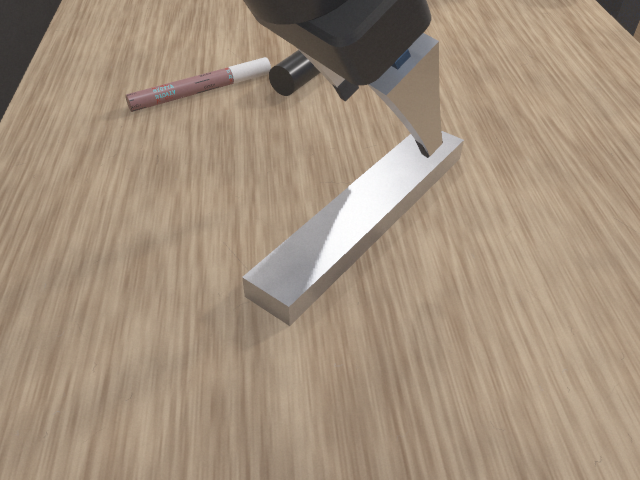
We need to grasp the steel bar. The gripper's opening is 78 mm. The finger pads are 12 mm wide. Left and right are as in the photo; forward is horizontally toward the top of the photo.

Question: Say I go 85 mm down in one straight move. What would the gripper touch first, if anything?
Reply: The table
